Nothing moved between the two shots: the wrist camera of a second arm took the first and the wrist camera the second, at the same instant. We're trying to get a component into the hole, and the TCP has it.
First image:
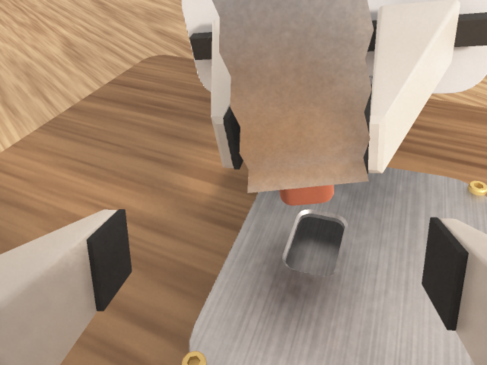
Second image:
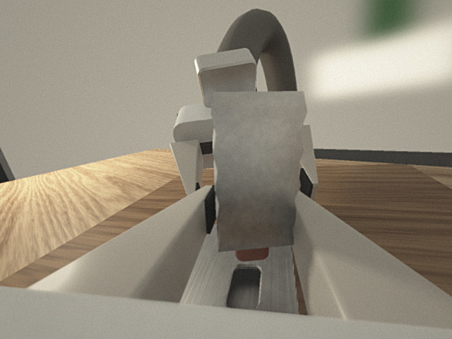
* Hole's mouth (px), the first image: (316, 240)
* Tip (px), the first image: (304, 177)
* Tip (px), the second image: (248, 242)
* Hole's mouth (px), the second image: (244, 284)
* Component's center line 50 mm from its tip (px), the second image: (248, 142)
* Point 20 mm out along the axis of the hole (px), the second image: (240, 253)
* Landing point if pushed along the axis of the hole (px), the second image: (253, 284)
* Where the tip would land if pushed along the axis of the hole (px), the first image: (301, 237)

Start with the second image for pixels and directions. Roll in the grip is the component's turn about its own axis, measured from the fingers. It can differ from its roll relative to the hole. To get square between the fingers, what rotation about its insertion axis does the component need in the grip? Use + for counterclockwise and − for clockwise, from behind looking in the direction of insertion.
-13°

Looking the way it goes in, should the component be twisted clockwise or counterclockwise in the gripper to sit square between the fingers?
It should be twisted clockwise in the gripper.

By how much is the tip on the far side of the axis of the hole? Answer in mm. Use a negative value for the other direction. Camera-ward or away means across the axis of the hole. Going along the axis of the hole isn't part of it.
-1.2

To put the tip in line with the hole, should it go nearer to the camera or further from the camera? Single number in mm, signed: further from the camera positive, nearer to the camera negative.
+1.2

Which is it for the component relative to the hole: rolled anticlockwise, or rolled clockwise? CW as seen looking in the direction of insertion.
Anticlockwise

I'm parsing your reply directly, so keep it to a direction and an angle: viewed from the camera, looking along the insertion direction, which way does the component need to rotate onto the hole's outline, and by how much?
clockwise 17°

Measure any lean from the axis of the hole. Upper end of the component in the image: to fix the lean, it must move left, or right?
left

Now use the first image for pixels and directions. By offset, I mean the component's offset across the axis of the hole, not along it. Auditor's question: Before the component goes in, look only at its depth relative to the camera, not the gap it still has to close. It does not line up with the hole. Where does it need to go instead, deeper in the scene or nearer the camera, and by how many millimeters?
Nearer the camera, 0.9 mm

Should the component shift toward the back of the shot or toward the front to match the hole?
Toward the front
